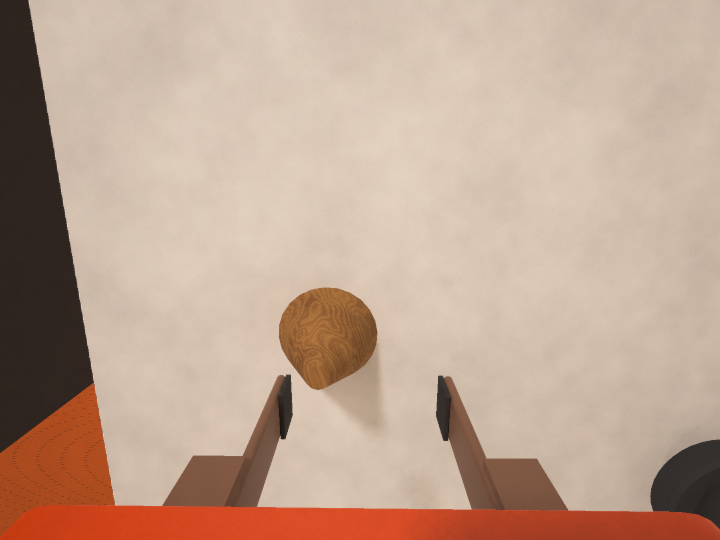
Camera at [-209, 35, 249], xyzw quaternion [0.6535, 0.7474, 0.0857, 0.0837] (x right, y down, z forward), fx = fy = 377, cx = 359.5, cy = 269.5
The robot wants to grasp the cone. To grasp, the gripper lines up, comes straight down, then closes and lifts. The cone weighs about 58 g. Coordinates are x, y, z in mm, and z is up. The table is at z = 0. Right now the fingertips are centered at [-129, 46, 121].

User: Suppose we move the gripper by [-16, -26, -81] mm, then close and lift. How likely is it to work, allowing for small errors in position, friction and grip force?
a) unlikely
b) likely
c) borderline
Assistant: a
